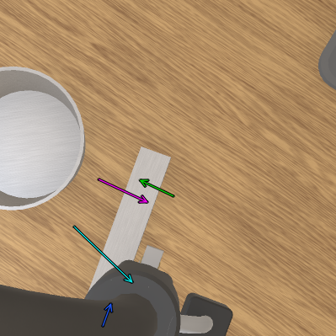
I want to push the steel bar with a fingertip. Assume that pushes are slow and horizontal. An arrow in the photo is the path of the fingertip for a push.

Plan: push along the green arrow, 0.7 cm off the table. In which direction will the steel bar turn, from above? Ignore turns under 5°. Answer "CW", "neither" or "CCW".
CCW
